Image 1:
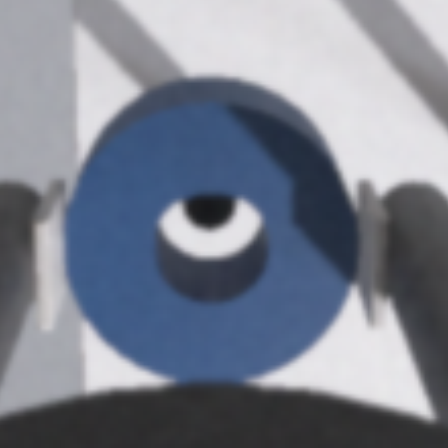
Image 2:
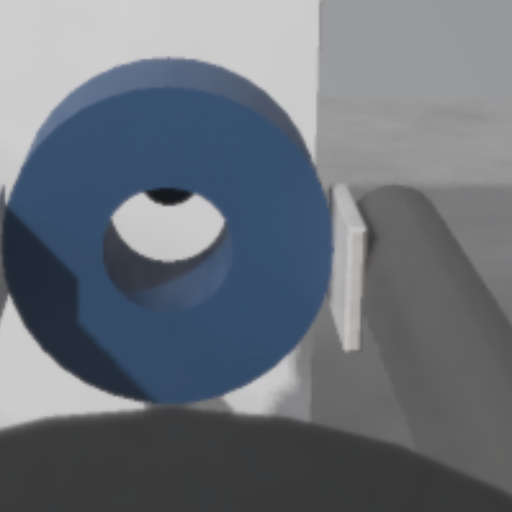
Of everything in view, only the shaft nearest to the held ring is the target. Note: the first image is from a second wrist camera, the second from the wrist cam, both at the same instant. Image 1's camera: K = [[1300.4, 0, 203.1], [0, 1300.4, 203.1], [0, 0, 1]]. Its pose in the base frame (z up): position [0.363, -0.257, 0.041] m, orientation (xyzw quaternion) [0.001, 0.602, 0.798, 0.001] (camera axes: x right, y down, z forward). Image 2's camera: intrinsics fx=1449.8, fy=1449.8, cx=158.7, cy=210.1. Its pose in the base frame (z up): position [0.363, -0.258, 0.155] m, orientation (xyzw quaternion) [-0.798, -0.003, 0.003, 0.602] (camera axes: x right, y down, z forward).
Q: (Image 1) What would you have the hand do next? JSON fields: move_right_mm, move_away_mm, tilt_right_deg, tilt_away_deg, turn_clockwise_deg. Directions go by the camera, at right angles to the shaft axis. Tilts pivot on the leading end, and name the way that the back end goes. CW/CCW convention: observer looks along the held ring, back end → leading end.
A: {"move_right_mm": -0.1, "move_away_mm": 2.1, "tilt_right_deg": 0, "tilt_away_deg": 0, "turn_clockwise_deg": 0}

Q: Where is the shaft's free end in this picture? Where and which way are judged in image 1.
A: [209, 204]

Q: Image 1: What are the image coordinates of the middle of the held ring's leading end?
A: [210, 207]

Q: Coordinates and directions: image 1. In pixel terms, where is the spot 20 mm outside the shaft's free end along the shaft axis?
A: [209, 240]

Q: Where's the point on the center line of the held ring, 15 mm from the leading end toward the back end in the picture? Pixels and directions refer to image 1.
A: [210, 235]

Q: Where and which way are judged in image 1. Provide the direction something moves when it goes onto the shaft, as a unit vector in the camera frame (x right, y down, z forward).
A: [0.00, -0.28, 0.96]

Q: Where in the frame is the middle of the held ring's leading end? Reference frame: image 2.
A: [168, 205]

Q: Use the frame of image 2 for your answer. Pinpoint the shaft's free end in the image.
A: [169, 175]

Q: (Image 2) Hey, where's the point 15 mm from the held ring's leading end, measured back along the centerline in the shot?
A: [167, 235]

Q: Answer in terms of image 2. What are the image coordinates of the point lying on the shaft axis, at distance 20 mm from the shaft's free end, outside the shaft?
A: [169, 213]

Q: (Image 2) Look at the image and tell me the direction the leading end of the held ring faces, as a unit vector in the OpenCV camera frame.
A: [0.01, -0.27, 0.96]

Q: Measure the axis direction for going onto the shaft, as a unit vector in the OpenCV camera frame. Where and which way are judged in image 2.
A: [0.01, -0.27, 0.96]

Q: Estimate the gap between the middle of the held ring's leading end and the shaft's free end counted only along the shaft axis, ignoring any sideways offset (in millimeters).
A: 9

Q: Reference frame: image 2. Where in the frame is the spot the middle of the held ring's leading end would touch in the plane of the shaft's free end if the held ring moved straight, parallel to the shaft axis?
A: [168, 189]

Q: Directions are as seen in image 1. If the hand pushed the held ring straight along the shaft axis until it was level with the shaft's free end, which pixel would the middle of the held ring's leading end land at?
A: [209, 192]

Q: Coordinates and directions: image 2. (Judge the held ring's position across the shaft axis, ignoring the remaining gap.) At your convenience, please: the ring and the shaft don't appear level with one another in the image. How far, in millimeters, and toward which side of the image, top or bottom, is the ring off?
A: Toward the bottom, 2 mm

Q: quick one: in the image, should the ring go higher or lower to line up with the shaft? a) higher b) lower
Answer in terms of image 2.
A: a
